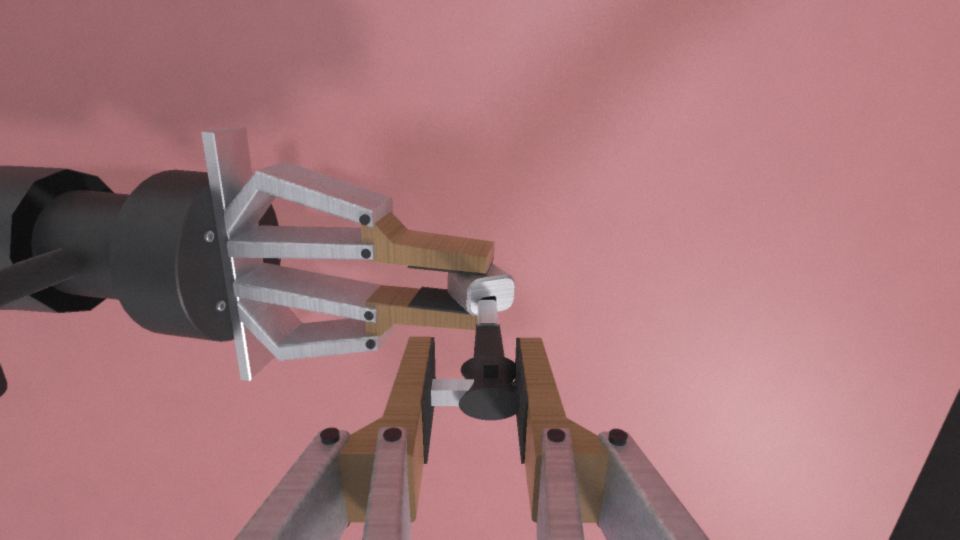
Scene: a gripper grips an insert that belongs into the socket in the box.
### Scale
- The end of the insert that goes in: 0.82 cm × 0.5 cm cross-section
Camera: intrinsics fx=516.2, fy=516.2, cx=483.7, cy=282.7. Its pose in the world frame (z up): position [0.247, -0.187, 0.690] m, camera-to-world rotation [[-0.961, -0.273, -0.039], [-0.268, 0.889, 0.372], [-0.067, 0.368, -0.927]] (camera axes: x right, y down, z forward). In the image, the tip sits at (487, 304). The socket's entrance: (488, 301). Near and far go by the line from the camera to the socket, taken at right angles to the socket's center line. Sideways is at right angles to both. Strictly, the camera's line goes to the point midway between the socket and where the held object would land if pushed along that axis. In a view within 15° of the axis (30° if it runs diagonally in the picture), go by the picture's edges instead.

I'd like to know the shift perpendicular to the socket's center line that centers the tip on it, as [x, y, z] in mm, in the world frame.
[-1.5, -0.3, -0.9]

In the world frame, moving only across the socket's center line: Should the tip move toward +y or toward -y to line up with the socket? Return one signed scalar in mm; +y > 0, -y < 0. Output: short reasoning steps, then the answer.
Move toward the bottom of the picture ≈ -1.2 mm, along [0.41, 0.84, 0.35]
Move further from the camera ≈ 1.3 mm, along [-0.76, 0.53, -0.38]
y: -1.2 × 0.84 + 1.3 × 0.53 = -0.3 mm
Answer: -0.3

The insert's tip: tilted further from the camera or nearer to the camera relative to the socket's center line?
Further

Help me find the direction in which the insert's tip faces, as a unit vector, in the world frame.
[0.09, -0.02, -1.00]

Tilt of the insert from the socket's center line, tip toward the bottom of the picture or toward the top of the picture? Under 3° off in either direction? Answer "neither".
Up

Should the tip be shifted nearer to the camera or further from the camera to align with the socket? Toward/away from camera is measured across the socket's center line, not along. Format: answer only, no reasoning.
Further

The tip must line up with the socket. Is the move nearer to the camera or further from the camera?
Further

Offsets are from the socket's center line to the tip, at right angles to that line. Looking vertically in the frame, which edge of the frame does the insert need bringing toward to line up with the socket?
The top edge

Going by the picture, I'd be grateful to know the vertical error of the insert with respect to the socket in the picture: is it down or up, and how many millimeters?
Down, 1.2 mm
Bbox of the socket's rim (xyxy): [479, 295, 496, 308]
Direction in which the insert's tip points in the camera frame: [-0.01, -0.41, 0.91]
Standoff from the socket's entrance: 2.6 mm
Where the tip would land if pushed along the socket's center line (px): (484, 302)
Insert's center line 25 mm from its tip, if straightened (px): (517, 330)
